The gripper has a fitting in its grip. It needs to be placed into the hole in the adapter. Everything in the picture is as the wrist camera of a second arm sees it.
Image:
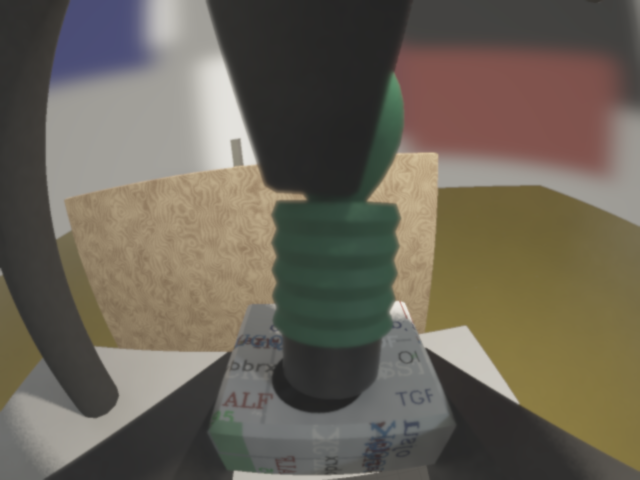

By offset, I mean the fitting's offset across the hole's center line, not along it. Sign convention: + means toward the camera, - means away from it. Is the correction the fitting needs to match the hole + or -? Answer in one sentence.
The correction is -.

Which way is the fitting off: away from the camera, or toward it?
toward

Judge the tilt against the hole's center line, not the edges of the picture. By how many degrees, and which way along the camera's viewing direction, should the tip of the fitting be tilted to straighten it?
12.5° away from the camera

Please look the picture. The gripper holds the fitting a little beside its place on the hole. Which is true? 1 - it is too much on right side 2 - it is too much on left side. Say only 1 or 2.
1

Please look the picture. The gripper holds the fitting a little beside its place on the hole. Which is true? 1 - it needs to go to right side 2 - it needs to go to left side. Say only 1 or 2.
2

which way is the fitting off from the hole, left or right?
right
